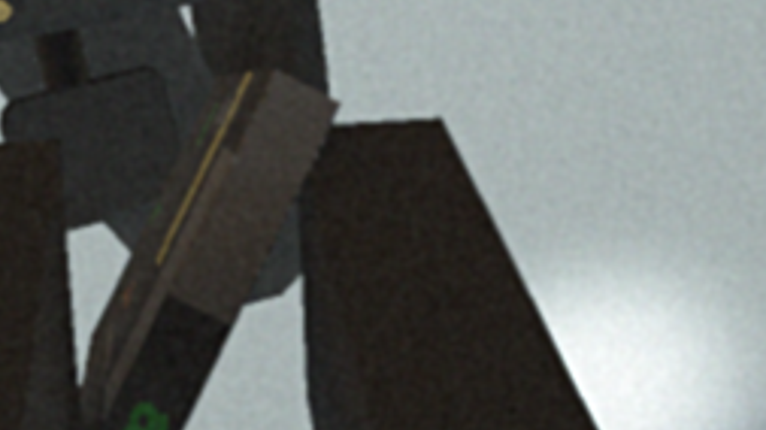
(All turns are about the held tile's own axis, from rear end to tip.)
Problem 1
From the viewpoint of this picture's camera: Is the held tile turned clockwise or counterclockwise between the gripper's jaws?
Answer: clockwise
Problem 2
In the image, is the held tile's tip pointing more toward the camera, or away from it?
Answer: away
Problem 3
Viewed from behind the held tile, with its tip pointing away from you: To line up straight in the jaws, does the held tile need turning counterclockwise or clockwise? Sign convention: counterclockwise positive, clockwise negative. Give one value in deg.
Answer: 30
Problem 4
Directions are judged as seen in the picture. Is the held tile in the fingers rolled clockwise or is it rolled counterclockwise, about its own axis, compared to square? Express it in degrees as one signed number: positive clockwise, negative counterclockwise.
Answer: 30
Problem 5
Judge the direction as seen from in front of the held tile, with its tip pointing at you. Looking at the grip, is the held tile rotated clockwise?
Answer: no
